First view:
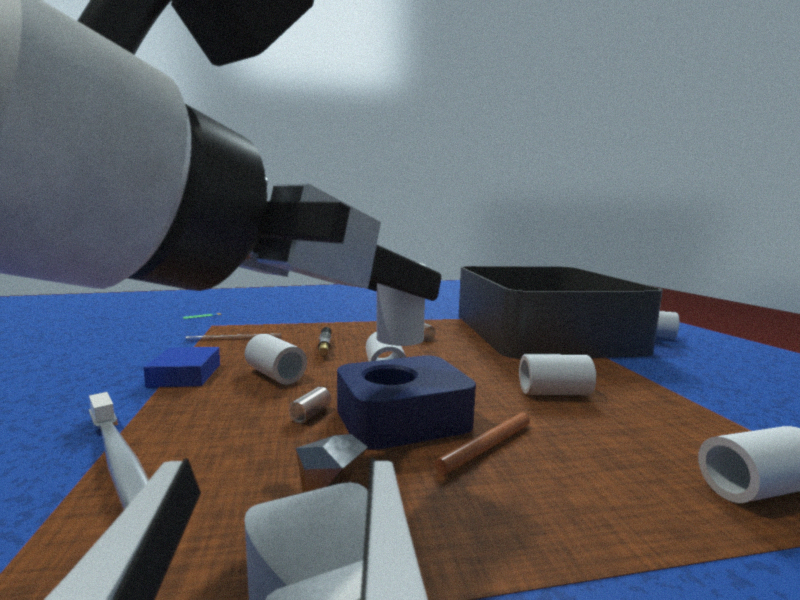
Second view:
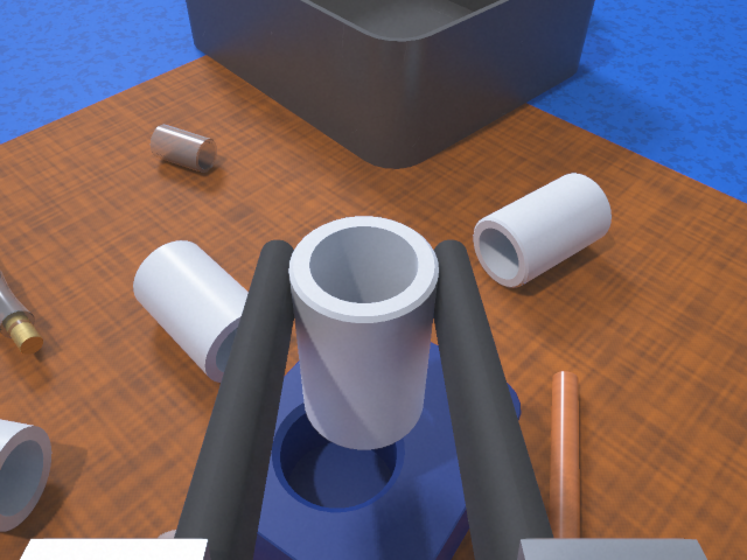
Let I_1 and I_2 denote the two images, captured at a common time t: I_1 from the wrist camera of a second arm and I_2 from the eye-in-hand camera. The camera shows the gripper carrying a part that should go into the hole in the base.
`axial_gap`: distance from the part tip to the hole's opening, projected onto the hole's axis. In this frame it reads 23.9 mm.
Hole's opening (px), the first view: (389, 374)
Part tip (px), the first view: (400, 338)
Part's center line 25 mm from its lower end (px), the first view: (400, 298)
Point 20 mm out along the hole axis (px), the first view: (390, 343)
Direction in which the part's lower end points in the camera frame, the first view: [-0.02, 0.98, 0.20]
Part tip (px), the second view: (363, 396)
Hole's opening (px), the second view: (338, 448)
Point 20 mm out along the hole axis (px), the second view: (336, 407)
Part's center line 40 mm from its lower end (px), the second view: (363, 281)
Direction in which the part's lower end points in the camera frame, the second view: [0.00, 0.69, 0.73]
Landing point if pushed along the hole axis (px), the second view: (363, 446)
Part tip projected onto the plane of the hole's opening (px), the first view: (399, 376)
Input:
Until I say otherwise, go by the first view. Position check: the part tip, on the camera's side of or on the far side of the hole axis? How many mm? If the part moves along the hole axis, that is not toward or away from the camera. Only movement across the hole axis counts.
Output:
Camera's side, 3.4 mm
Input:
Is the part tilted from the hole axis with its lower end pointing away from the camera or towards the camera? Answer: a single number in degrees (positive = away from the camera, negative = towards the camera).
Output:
0
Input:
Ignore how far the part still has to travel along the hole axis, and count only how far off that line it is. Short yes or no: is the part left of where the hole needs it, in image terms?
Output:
No
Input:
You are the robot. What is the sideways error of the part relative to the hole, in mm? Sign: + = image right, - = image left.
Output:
+5.9 mm
